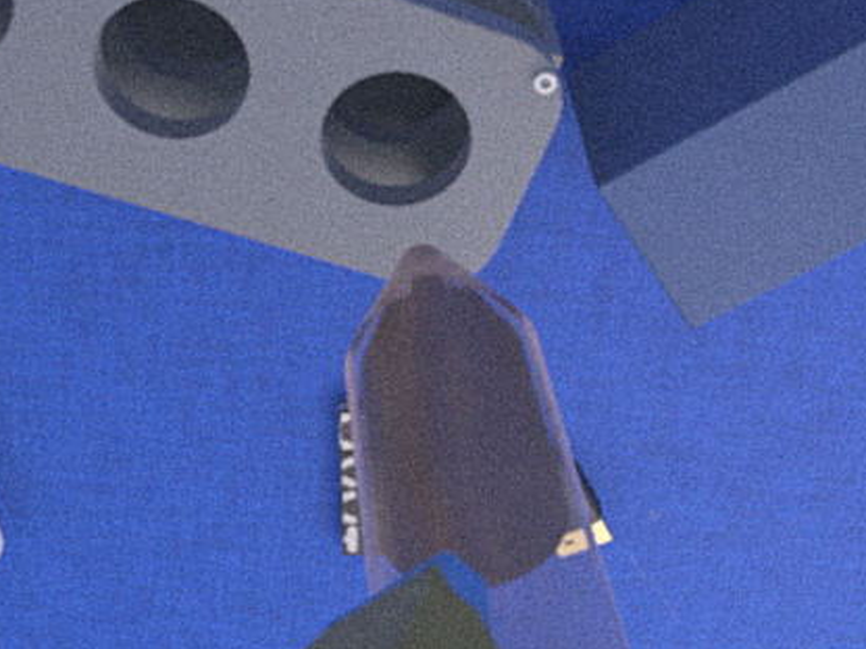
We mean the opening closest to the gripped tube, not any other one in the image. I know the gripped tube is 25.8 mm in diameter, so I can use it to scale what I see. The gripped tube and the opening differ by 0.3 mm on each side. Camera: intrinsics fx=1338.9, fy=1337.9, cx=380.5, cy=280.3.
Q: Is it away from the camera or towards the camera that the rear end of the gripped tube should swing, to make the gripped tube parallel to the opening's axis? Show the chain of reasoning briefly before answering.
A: If it were straight, the gripped tube would be seen about 33° from end-on
It's seen about 37° from end-on
Its rear end leans 37 - 33 = 4° away from the camera, so its tip points towards the camera
Answer: Towards
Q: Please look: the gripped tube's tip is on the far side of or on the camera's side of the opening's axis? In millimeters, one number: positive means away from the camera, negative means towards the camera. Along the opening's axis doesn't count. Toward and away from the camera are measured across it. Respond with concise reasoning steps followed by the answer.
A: Tip at (422, 261), opening at (395, 141)
Gap along the axis ≈ 42.3 mm
Pushed straight in, it lands at (415, 127)
Its miss has a component of 12.6 px towards the camera
Scale that way ≈ 5.17 px/mm
Offset = 12.6 / 5.17 = 2.4 mm
Answer: -2.4
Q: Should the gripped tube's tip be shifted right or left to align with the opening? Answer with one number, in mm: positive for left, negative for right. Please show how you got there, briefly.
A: Tip at (422, 261), opening at (395, 141)
Gap along the axis ≈ 42.3 mm
Pushed straight in, it lands at (415, 127)
Its miss has a component of 19.9 px right
Scale that way ≈ 5.81 px/mm
Offset = 19.9 / 5.81 = 3.4 mm
Answer: +3.4
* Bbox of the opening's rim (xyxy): [319, 71, 472, 206]
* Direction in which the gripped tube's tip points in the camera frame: [-0.09, -0.60, 0.80]
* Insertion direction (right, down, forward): [0.00, -0.56, 0.83]
